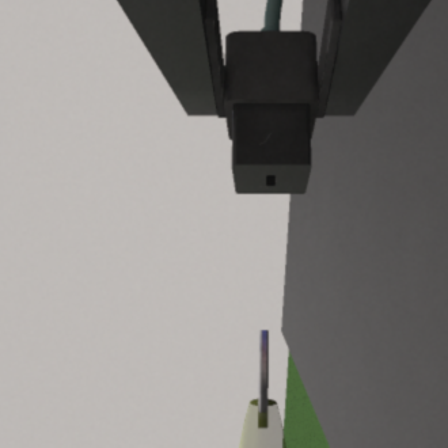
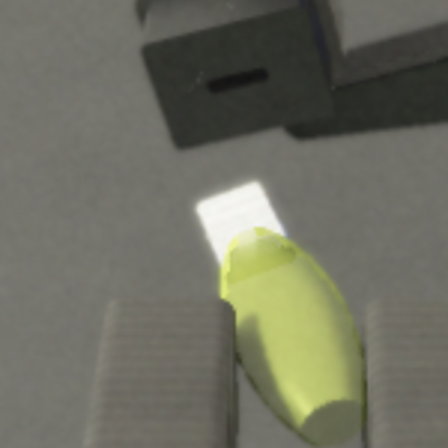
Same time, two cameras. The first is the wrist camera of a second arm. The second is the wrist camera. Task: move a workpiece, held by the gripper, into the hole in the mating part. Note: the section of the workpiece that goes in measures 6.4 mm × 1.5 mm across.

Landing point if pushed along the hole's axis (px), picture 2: [238, 69]
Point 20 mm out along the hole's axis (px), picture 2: [231, 177]
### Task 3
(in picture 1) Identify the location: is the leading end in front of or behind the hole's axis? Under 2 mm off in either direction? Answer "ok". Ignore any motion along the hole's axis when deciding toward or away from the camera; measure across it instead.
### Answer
ok
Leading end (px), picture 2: [229, 198]
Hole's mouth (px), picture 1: [271, 180]
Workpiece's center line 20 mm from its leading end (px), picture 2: [279, 306]
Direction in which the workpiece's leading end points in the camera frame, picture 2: [-0.24, -0.55, 0.80]
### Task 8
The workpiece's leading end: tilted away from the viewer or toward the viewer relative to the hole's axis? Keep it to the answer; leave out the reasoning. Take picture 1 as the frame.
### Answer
Away
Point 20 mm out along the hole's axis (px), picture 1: [271, 298]
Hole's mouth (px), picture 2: [237, 80]
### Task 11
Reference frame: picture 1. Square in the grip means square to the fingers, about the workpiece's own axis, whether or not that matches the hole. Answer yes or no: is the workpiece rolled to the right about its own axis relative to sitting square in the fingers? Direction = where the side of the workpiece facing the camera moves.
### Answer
No
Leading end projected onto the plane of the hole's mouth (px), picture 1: [264, 179]
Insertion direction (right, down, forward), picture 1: [0.00, -0.93, 0.37]
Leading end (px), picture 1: [264, 336]
